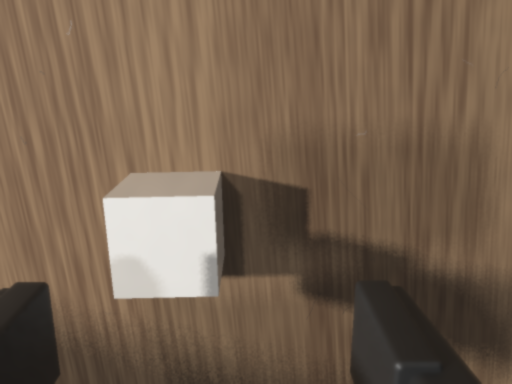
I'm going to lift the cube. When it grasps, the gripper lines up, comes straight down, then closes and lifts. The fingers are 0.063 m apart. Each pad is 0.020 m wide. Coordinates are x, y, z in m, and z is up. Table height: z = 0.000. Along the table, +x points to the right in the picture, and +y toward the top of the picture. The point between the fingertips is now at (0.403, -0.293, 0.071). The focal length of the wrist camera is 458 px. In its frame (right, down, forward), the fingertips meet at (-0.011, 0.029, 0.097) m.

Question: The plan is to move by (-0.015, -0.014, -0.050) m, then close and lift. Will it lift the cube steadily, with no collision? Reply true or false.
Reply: true
